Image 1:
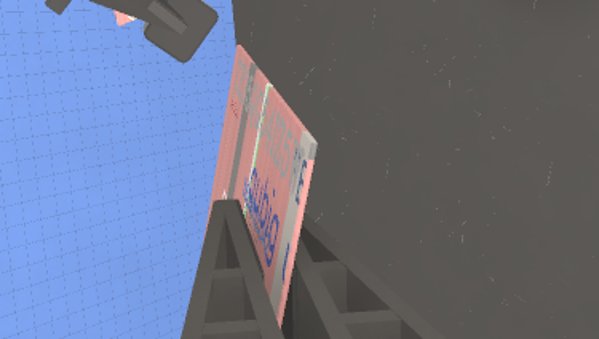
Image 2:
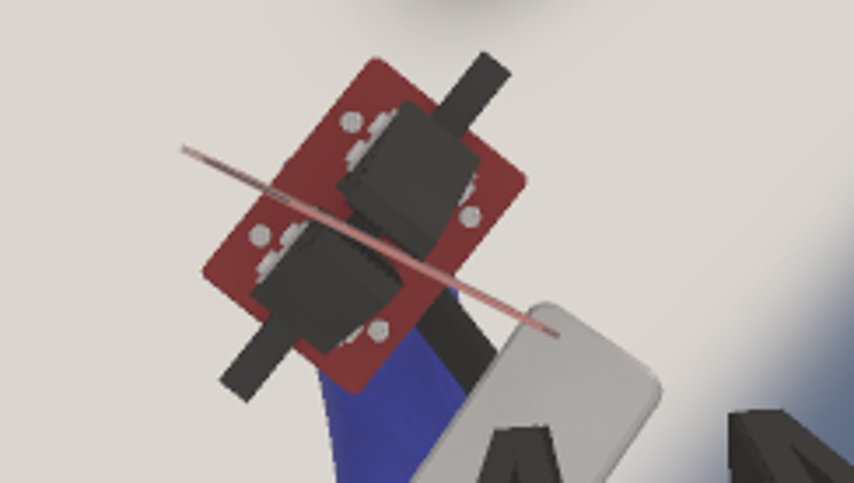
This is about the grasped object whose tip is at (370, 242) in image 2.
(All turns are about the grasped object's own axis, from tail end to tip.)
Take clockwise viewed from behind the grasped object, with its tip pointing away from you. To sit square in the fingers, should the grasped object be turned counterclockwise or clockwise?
Counterclockwise
